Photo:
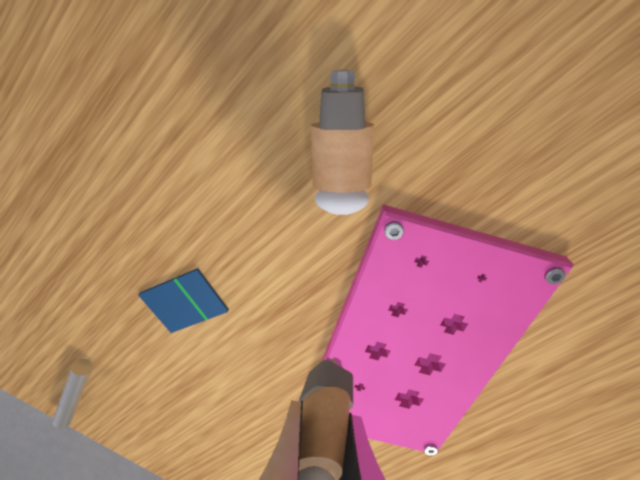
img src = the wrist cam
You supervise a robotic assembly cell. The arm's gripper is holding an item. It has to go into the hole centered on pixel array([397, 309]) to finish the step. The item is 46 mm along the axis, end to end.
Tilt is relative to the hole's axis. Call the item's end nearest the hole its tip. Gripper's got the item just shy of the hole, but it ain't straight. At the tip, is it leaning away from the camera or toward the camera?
Toward
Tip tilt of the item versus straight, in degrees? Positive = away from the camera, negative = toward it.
-4°
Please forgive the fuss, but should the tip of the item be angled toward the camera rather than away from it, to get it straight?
No
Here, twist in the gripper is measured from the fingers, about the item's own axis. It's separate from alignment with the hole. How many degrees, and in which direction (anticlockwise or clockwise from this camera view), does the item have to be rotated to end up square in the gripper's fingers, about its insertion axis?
17°, anticlockwise
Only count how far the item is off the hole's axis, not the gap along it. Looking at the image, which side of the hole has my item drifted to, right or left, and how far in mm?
Left, 25.2 mm
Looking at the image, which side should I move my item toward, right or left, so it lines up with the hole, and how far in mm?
Right, 25.2 mm
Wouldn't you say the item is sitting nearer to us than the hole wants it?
Yes
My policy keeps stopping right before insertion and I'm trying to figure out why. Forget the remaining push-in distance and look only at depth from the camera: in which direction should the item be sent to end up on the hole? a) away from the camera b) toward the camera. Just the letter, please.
a
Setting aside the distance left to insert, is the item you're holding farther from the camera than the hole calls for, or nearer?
Nearer
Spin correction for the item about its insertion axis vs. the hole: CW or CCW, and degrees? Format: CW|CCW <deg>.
CCW 17
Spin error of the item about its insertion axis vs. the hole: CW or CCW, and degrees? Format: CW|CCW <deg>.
CW 17
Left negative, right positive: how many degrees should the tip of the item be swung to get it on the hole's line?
-7°
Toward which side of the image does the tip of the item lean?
Right
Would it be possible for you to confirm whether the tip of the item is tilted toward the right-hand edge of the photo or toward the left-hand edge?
It is tilted toward the right-hand edge.
